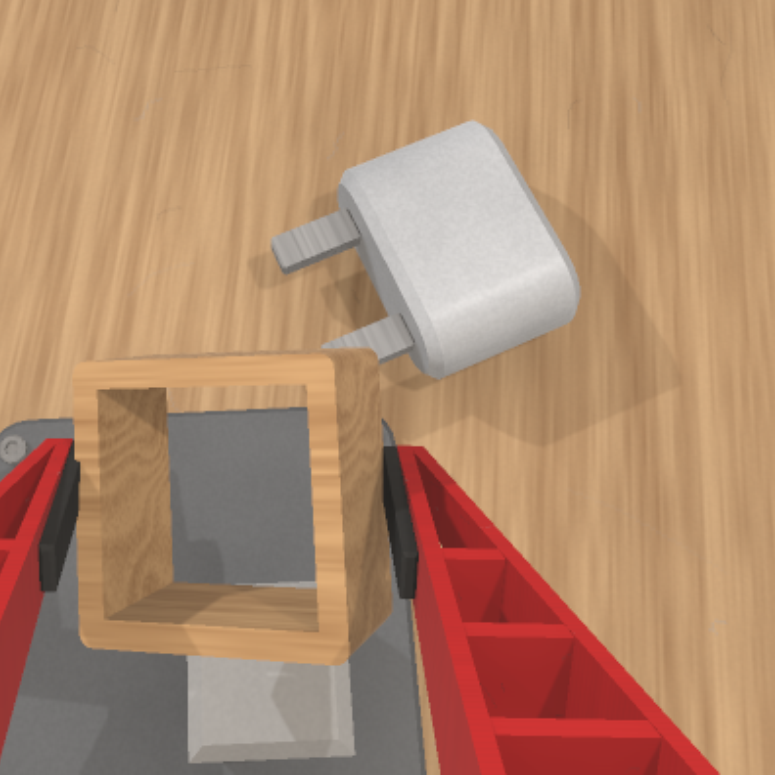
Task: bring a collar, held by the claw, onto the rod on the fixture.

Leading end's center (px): [261, 480]
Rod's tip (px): [267, 668]
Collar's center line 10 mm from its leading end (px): [228, 494]
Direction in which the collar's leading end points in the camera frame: [0.36, 0.09, 0.93]
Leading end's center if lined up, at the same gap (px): [263, 662]
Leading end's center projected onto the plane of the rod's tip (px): [266, 510]
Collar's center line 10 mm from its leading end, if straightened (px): [259, 463]

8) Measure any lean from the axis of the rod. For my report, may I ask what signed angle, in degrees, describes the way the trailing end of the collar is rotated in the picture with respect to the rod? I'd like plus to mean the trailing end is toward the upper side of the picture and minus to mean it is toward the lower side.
-17.9°

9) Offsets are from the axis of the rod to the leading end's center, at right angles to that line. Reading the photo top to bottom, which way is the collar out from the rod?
Toward the top

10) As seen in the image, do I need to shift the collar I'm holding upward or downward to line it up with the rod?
downward

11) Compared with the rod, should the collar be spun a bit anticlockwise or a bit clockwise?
anticlockwise

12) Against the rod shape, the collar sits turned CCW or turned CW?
CW

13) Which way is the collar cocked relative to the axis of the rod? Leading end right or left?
Right

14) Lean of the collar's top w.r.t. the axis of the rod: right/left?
Left
